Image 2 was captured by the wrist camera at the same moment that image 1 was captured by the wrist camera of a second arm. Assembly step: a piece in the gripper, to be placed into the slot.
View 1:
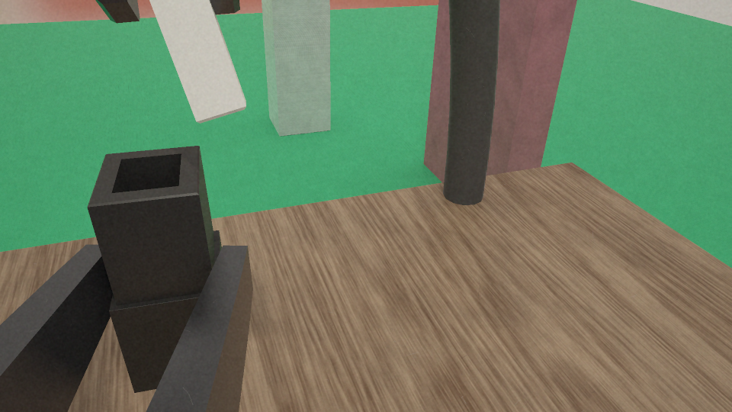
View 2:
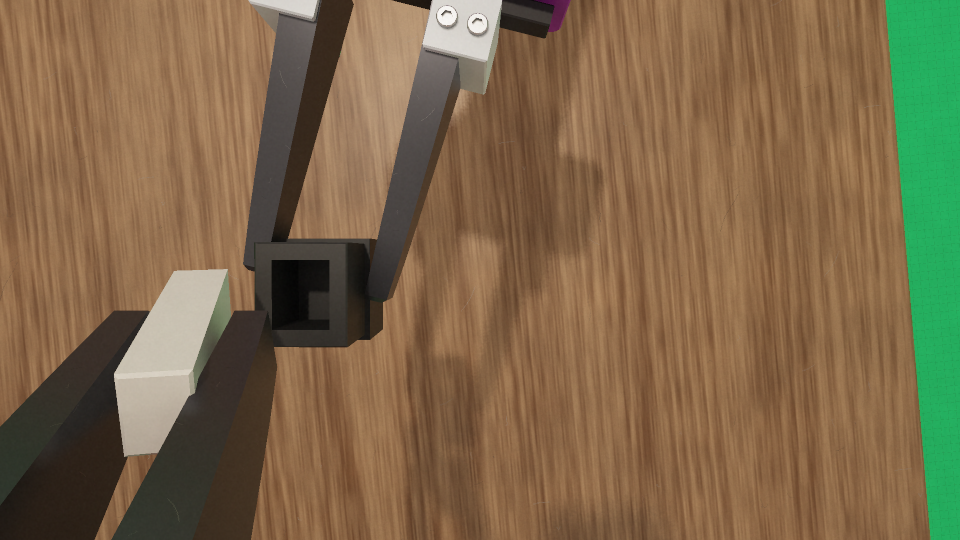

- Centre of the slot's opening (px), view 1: (148, 172)
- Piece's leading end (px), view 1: (223, 113)
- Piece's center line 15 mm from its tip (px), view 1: (199, 47)
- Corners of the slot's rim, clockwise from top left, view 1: (121, 159), (181, 153), (178, 186), (111, 193)
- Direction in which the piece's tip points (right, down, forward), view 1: [0.27, 0.91, 0.31]
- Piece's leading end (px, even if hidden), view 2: (204, 299)
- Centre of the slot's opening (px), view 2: (300, 294)
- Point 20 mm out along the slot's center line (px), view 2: (277, 300)
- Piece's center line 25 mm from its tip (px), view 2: (186, 341)
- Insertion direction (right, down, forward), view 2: [-0.01, -0.02, 1.00]
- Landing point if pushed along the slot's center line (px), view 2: (224, 295)
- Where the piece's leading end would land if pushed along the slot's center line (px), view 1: (230, 163)

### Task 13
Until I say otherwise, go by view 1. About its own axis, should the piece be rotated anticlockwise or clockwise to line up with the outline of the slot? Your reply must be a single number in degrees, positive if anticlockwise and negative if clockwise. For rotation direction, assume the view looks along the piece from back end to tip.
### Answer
0

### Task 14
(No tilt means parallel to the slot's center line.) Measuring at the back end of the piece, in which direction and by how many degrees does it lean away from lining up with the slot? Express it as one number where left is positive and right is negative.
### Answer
+11°

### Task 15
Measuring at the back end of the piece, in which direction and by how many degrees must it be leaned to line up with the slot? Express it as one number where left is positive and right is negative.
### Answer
-11°

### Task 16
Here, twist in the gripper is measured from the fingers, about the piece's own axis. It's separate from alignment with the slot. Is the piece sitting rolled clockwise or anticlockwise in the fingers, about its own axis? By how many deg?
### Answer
1 deg clockwise

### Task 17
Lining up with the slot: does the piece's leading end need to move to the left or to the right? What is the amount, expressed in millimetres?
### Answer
18.5 mm left

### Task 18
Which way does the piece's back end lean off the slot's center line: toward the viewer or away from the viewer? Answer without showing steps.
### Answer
Away
